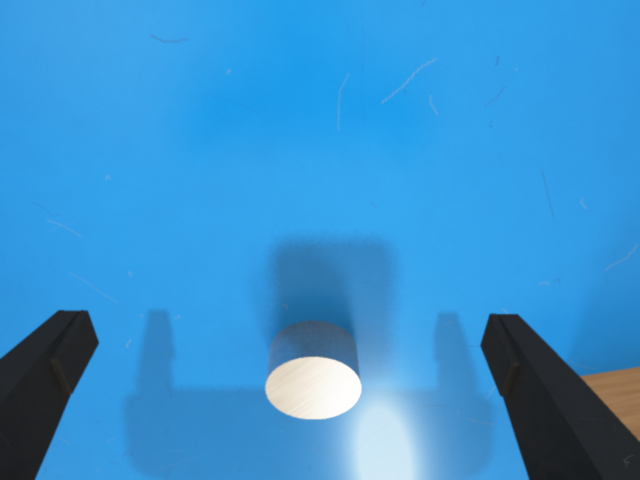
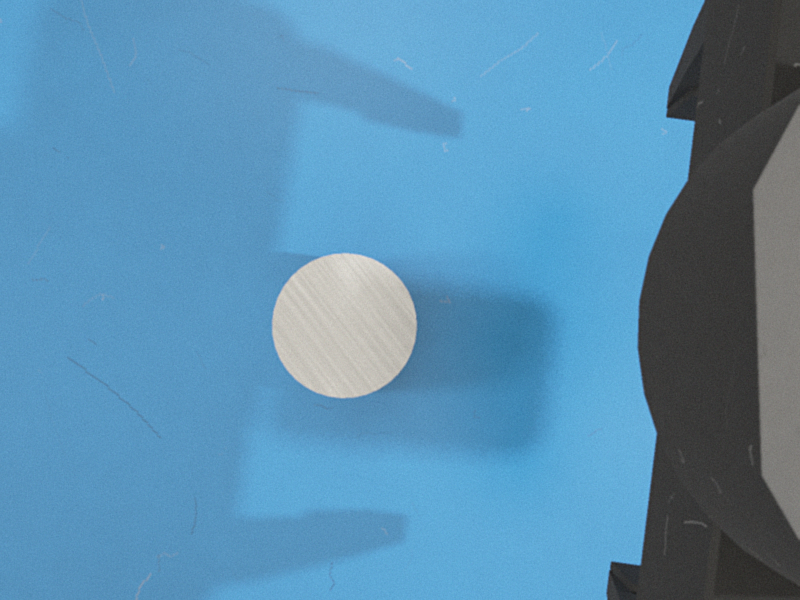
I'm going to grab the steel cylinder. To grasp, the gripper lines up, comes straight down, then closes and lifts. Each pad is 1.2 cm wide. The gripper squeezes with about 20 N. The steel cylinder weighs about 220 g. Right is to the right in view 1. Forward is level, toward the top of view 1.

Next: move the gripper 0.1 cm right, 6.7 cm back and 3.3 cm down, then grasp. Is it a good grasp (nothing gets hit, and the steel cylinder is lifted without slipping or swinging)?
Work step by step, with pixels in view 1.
Open fingertips: [174, 389] and [429, 390]
Their height above the table: 2.9 cm
Way in: clear.
Between the pads: nothing. They close 0.8 cm short of it.
Answer: No.

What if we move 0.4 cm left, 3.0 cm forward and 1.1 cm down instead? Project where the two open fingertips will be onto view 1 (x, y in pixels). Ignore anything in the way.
[60, 204] and [477, 209]
